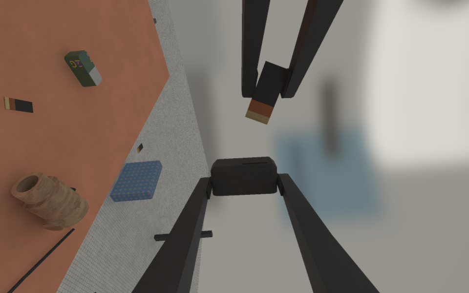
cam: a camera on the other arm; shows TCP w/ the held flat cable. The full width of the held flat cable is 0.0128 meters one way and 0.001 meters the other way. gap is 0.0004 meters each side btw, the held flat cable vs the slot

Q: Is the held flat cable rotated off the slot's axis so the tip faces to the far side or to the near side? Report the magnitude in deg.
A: 1° to the far side

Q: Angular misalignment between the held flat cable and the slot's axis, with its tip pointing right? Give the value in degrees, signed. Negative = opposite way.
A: -23

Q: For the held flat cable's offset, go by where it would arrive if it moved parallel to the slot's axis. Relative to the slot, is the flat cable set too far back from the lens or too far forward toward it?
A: Too far back from the lens, 7.2 mm.

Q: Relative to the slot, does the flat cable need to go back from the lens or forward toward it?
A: Forward toward the lens, 7.2 mm.

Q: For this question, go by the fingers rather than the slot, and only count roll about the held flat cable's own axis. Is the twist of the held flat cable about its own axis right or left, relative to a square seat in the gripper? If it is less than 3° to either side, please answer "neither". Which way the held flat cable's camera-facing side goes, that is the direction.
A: left
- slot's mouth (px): x=254, y=163
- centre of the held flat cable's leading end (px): x=256, y=120
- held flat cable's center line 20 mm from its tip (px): x=269, y=84
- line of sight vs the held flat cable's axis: 82°
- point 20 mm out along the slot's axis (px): x=252, y=126
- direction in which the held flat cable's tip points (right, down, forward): [-0.33, 0.90, 0.27]

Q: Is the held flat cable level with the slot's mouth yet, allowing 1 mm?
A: no
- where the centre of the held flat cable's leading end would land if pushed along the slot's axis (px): x=257, y=158
